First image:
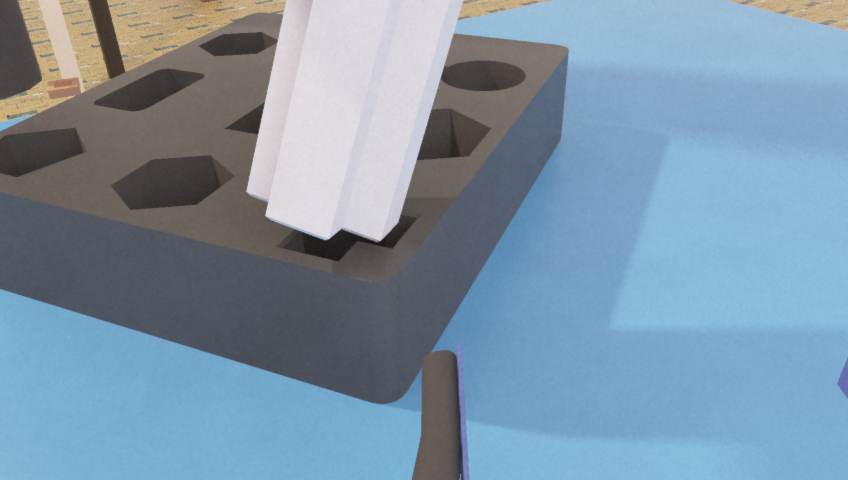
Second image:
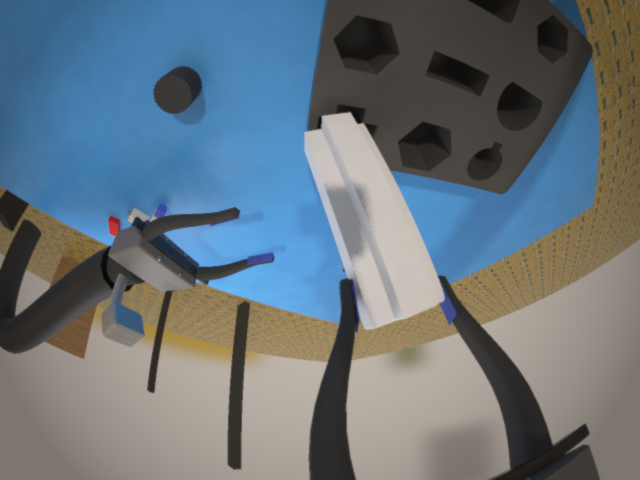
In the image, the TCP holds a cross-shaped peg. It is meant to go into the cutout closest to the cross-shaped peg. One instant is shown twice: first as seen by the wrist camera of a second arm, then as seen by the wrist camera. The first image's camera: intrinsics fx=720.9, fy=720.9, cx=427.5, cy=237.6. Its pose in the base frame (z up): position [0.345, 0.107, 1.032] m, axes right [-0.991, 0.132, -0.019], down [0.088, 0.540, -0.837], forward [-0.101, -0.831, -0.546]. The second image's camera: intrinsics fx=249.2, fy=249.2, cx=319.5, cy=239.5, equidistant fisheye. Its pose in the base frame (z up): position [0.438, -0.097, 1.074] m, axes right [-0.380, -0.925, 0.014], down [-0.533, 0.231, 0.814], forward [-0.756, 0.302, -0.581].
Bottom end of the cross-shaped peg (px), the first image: [323, 211]
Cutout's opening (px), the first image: [343, 217]
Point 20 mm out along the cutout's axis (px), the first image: [337, 157]
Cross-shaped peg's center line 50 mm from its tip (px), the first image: [366, 39]
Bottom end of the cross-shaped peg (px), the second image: [333, 135]
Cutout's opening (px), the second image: [346, 132]
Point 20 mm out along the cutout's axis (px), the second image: [349, 148]
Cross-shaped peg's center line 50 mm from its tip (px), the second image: [359, 195]
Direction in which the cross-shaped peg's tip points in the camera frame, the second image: [-0.28, -0.89, 0.35]
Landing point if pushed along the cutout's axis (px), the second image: [332, 130]
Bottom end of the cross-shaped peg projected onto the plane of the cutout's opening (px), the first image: [326, 233]
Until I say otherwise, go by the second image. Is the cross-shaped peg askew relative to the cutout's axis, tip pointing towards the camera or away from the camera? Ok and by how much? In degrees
Towards, 17 degrees
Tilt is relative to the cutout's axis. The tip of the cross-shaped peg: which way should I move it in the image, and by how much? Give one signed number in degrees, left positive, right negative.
-13°
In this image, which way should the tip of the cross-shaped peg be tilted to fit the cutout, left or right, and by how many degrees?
Right, 13 degrees
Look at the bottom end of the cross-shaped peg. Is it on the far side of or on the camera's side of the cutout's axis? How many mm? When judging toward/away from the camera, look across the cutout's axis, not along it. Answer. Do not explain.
Camera's side, 4 mm
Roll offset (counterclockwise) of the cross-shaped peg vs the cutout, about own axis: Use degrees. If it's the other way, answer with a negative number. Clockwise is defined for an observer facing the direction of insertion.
8
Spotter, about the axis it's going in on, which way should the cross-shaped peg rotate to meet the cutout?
Clockwise
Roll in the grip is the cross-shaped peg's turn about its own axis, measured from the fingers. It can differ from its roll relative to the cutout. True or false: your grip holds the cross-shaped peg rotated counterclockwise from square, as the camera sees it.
False
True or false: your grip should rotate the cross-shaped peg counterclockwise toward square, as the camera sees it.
True
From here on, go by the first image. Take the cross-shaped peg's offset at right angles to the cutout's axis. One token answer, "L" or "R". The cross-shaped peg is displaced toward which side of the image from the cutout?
L
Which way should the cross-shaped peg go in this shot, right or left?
It should go right.
